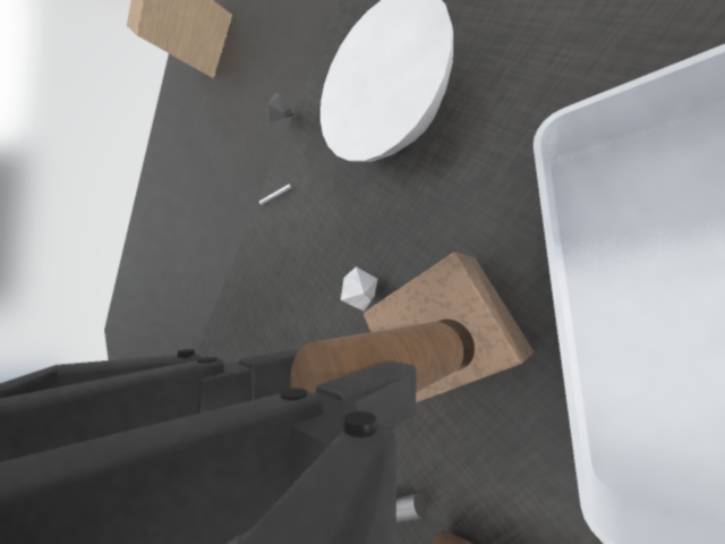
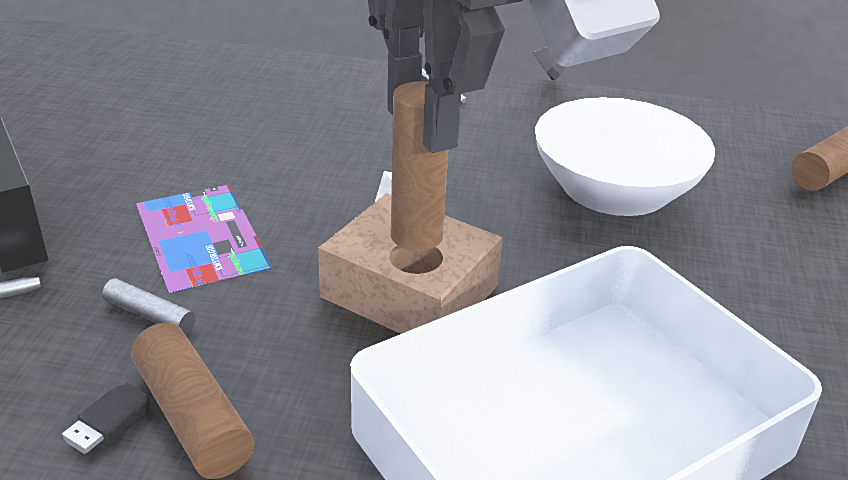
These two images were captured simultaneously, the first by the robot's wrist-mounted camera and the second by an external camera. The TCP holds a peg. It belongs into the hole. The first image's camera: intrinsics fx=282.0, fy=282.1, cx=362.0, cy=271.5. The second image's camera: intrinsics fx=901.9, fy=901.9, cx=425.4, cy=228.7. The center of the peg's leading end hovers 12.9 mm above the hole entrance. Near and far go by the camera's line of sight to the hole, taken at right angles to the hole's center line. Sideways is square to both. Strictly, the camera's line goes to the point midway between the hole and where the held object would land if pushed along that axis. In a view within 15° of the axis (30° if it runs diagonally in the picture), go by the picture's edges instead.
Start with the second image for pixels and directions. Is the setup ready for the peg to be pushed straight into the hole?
Yes. It's lined up and straight, so push it straight in.
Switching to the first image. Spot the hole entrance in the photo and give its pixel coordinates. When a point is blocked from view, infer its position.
[448, 344]
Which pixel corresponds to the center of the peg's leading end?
[437, 348]
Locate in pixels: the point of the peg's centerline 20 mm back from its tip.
[416, 355]
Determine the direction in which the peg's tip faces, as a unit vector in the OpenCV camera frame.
[0.64, 0.06, 0.76]
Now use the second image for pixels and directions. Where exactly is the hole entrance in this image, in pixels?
[416, 257]
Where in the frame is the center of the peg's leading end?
[416, 235]
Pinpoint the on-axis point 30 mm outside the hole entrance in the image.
[418, 205]
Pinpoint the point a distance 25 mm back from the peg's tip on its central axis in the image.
[418, 190]
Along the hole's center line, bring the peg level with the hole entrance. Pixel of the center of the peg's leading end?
[416, 256]
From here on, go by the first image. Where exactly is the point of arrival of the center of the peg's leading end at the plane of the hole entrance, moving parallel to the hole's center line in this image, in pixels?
[448, 344]
